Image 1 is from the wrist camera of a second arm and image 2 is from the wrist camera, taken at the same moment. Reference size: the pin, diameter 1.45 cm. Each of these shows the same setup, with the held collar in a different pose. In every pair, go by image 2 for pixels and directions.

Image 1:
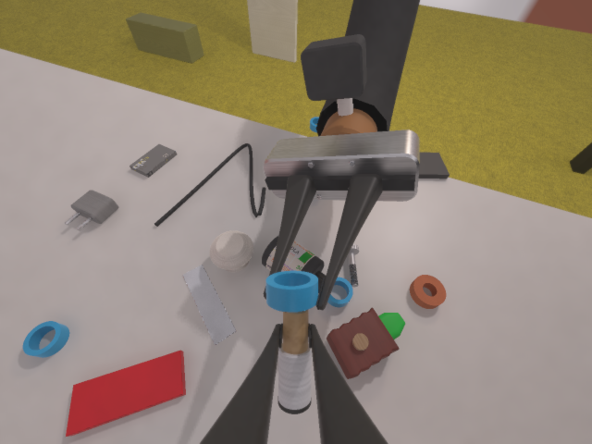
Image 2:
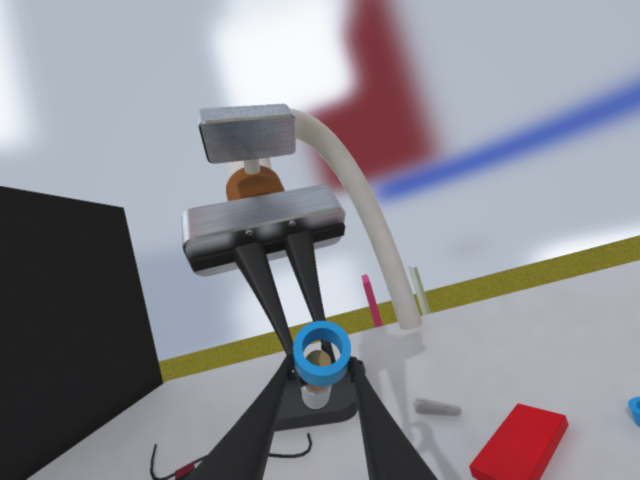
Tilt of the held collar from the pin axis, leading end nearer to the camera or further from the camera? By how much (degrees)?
4° nearer
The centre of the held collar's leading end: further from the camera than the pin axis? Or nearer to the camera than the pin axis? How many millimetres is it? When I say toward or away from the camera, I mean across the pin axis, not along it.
0.9 mm further
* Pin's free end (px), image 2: [317, 363]
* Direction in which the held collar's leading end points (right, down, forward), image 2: [-0.03, 0.77, 0.64]

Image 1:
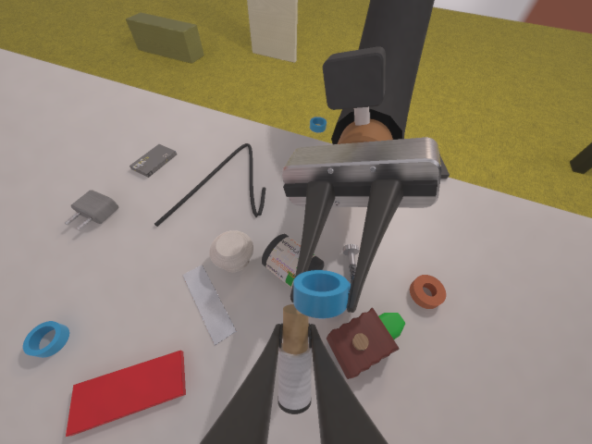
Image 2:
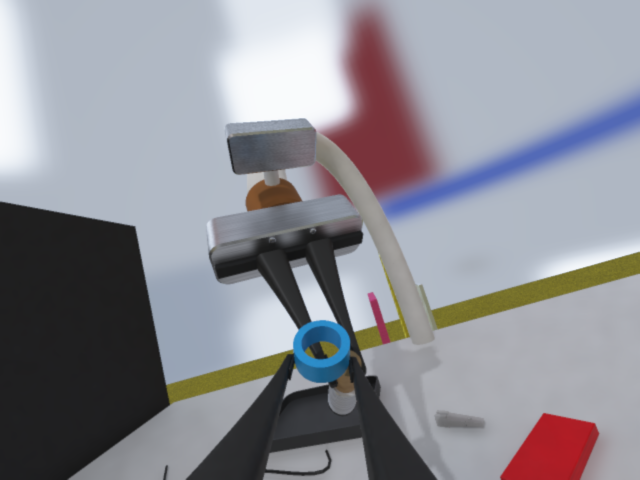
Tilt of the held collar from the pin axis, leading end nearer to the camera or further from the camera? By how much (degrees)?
10° nearer
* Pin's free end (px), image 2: [348, 362]
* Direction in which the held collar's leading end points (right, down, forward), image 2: [0.02, 0.87, 0.49]

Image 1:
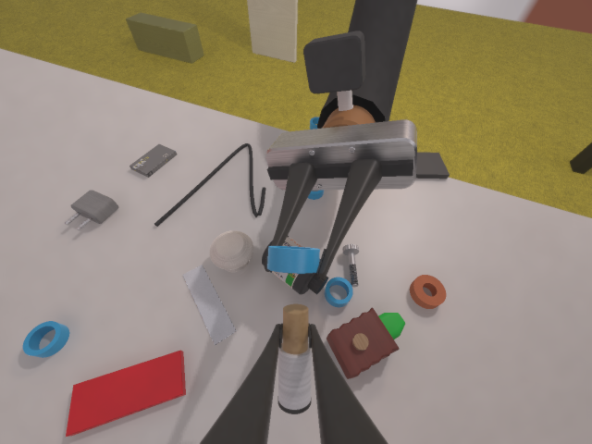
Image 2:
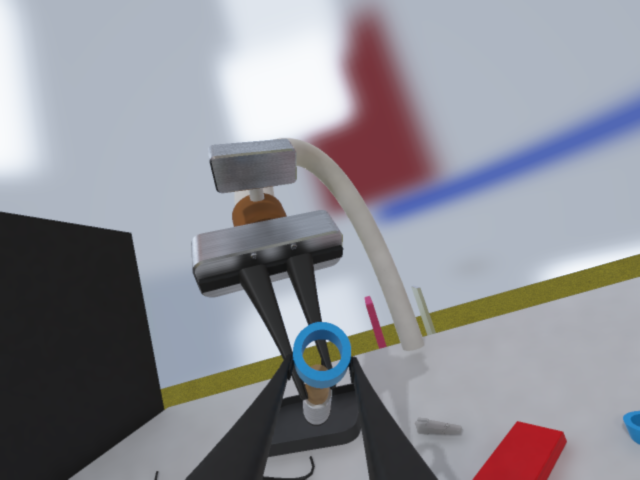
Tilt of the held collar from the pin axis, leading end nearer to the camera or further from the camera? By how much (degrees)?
7° further
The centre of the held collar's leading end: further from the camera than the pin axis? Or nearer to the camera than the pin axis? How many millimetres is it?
0.1 mm further
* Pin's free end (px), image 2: [317, 376]
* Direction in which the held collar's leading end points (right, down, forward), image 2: [-0.03, 0.69, 0.72]

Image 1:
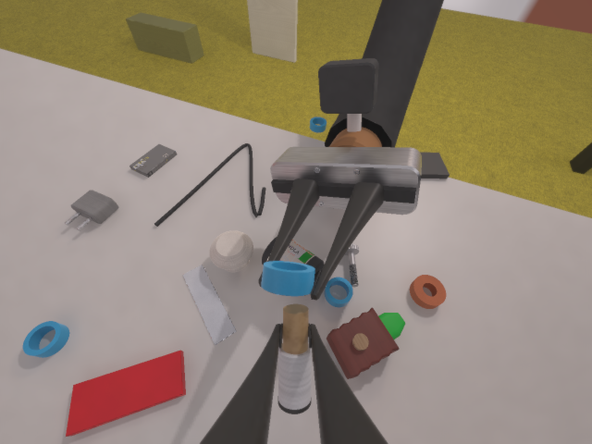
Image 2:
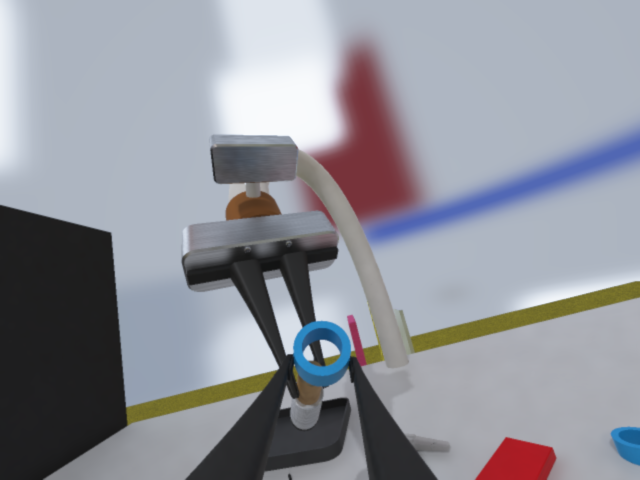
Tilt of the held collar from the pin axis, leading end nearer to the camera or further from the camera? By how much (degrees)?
4° further
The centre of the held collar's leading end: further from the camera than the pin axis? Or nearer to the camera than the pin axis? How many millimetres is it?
2.7 mm further
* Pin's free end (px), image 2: [311, 372]
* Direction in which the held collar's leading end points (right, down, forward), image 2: [-0.03, 0.77, 0.64]

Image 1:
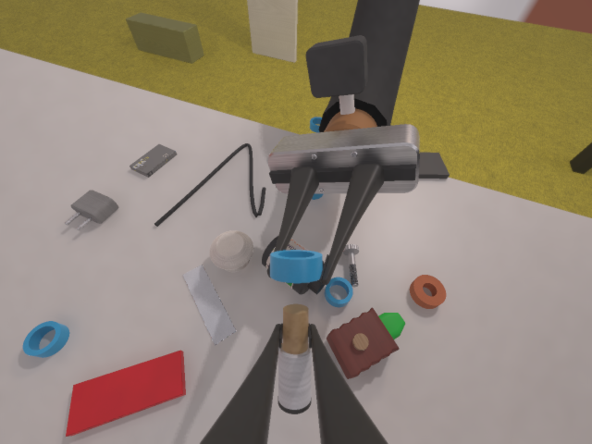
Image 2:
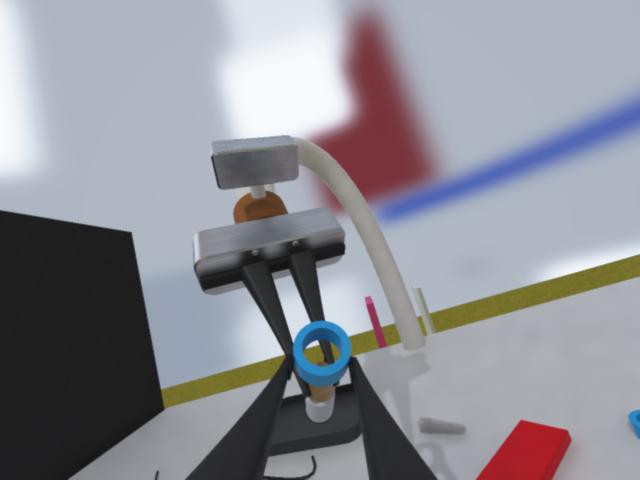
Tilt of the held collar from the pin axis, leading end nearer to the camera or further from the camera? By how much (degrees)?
0°
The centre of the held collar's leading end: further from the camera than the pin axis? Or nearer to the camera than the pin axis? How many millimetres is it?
0.0 mm
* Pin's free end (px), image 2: [321, 373]
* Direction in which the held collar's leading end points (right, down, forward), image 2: [-0.03, 0.77, 0.64]
